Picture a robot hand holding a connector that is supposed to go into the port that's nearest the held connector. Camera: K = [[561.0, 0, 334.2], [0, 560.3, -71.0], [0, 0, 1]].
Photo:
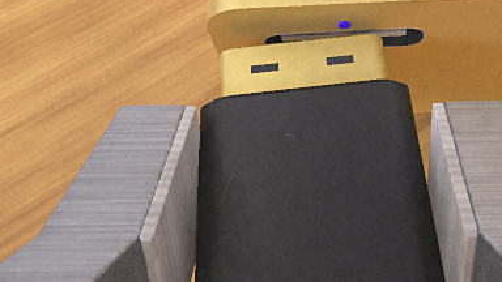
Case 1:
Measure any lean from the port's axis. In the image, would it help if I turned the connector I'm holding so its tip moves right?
Yes
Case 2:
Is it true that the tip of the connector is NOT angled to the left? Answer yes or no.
no
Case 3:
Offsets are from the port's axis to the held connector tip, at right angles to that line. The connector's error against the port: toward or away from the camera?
Toward
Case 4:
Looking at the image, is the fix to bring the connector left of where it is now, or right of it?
The fix is to bring it right.
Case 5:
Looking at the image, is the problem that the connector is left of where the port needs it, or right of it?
It's left of it.
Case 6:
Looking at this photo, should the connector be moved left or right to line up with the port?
It should be moved right.
